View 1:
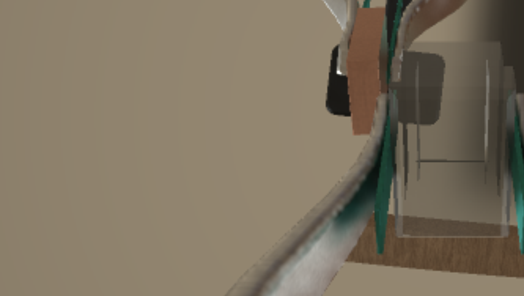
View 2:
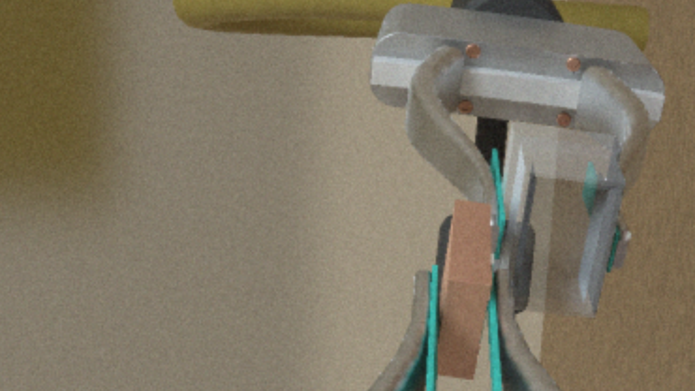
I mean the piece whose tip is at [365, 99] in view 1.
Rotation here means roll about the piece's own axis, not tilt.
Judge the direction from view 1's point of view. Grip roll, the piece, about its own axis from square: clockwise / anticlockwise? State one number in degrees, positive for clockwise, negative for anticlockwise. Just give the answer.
-9
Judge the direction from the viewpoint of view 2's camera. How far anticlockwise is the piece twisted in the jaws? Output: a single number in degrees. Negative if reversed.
-9
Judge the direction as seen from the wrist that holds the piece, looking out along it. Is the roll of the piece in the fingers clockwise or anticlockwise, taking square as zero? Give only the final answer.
Clockwise
